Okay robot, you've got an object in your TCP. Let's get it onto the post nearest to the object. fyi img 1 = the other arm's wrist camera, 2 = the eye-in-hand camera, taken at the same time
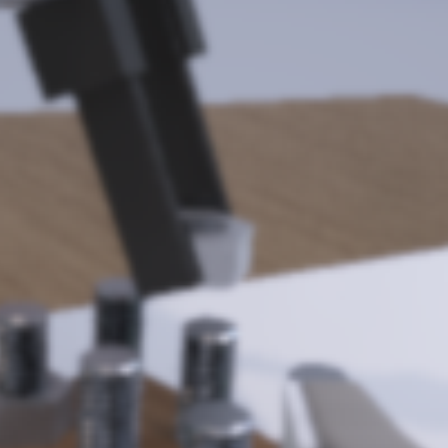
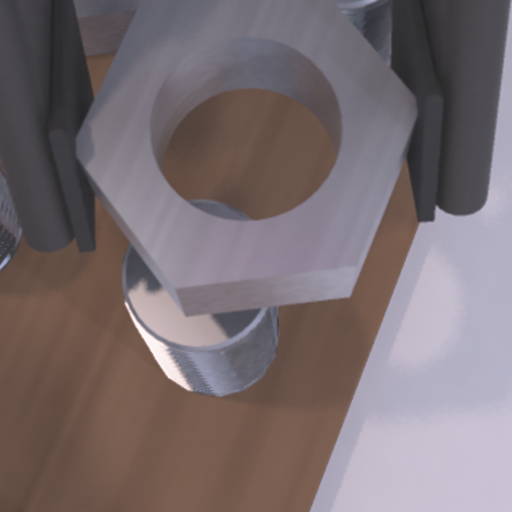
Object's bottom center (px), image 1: [197, 272]
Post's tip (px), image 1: [210, 326]
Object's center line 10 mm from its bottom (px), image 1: [198, 244]
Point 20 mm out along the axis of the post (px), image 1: [213, 270]
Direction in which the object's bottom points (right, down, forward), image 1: [-0.06, 0.91, 0.41]
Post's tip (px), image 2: [198, 273]
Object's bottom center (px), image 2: [249, 170]
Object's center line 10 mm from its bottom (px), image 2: [247, 145]
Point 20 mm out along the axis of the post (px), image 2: [187, 236]
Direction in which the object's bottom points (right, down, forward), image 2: [0.07, 0.34, 0.94]
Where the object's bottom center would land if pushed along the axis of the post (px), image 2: [252, 203]
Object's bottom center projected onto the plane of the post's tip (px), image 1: [194, 315]
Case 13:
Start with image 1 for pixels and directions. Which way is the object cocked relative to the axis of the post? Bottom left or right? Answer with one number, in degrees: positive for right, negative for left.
0
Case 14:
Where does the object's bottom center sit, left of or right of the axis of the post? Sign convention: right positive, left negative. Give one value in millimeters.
-5.5
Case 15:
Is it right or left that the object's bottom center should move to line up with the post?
Right
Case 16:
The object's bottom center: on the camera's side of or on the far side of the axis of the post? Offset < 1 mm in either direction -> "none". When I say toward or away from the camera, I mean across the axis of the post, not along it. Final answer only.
Far side
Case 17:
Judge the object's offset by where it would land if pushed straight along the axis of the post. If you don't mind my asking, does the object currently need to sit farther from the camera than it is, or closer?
closer
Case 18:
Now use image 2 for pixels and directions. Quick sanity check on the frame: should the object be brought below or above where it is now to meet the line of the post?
Below
